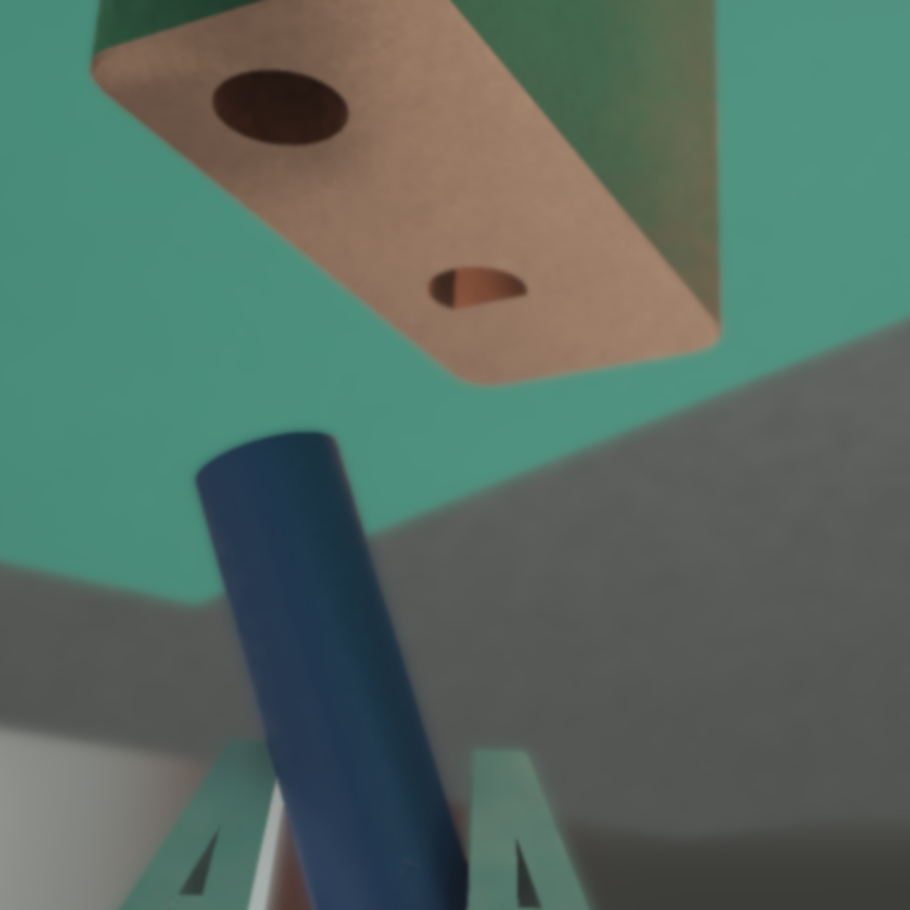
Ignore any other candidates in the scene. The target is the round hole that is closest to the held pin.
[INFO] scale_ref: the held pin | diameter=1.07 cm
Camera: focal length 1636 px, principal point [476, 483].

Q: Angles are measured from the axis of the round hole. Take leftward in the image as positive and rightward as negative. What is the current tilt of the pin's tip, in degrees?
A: 20°
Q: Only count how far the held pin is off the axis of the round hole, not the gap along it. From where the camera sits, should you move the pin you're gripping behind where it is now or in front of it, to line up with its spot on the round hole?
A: Behind
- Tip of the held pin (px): [266, 463]
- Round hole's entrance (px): [280, 109]
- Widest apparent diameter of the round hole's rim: 138 px
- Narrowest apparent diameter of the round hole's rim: 75 px
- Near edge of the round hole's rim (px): [283, 70]
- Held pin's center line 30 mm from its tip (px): [385, 869]
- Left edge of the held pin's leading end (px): [194, 480]
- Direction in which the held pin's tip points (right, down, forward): [-0.30, -0.91, 0.30]
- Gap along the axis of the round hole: 31.2 mm
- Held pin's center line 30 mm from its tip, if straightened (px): [230, 888]
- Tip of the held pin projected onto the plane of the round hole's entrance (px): [298, 93]
